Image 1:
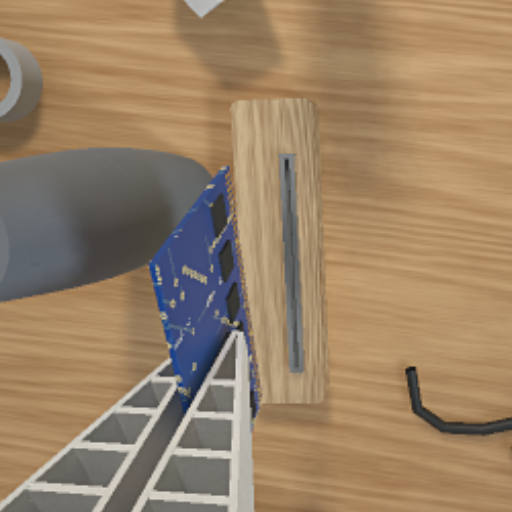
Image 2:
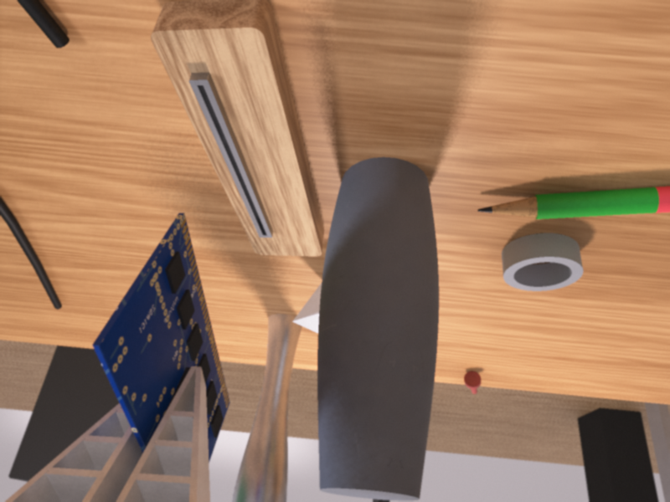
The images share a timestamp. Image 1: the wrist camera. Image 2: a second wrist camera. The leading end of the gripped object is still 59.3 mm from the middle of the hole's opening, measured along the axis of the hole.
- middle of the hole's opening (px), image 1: (291, 265)

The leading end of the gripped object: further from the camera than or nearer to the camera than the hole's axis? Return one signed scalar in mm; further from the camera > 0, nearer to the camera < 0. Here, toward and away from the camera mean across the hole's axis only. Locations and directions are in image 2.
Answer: 2.9

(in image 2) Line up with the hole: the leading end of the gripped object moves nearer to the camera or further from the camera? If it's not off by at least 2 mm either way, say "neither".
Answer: nearer

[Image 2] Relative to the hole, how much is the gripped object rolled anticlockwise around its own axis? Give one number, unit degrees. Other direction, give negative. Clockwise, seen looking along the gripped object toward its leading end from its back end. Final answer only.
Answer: -3
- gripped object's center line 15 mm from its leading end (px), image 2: (193, 357)
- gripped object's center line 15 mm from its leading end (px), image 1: (231, 327)
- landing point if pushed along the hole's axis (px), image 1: (291, 258)

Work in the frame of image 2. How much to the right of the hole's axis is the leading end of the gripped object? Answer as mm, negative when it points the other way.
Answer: 1.2
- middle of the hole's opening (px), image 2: (238, 174)

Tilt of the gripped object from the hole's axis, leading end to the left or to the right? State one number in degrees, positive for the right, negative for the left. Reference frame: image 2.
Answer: 9
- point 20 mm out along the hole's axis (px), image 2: (228, 218)
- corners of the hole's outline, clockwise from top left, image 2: (199, 89), (205, 89), (266, 233), (262, 233)
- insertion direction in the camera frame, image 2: [0.09, -0.87, 0.49]
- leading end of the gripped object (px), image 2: (208, 322)
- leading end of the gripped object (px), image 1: (245, 295)

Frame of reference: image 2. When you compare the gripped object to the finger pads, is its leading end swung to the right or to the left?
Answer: right

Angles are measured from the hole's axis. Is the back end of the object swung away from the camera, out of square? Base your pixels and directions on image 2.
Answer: No
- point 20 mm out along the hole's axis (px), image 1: (278, 276)
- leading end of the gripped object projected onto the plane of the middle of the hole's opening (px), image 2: (240, 179)
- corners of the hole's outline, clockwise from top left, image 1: (284, 163), (289, 163), (298, 363), (293, 363)
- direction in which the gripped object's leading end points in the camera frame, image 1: [0.04, -0.46, 0.88]

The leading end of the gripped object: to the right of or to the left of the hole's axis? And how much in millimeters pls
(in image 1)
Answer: 0.0 mm
